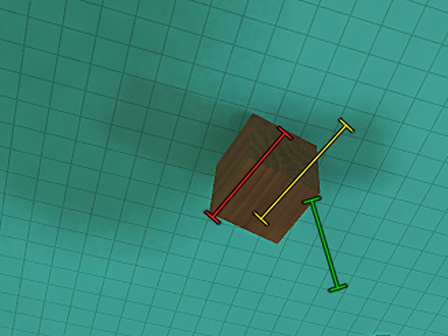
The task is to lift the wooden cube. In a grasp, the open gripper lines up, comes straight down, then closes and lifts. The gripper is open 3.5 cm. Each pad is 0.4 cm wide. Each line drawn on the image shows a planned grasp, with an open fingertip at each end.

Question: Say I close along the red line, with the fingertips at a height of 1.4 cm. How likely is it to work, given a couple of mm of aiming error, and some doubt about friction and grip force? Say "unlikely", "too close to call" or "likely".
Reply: likely
